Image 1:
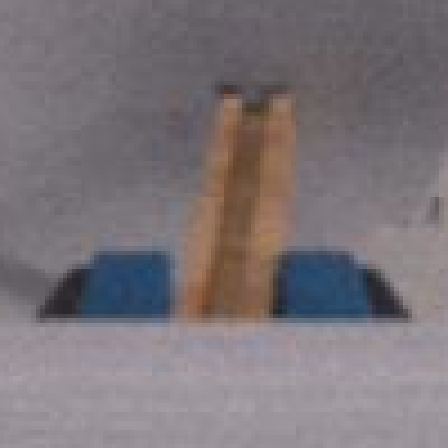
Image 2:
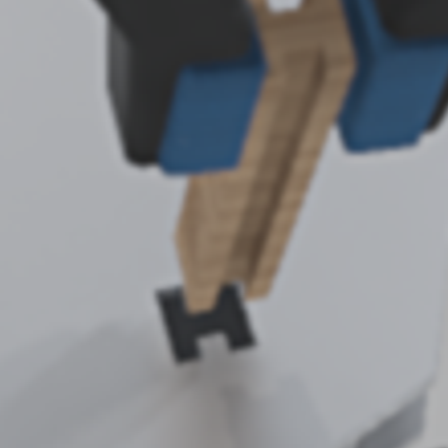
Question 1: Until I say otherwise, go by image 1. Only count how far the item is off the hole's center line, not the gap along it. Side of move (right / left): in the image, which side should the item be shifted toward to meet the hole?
Left

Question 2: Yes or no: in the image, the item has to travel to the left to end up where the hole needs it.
Yes

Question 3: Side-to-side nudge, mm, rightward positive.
-1.3 mm

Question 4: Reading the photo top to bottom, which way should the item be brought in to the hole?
Toward the bottom

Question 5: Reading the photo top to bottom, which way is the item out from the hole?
Toward the top

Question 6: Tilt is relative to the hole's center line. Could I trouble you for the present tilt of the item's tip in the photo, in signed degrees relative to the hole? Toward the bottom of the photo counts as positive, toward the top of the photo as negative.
-9°
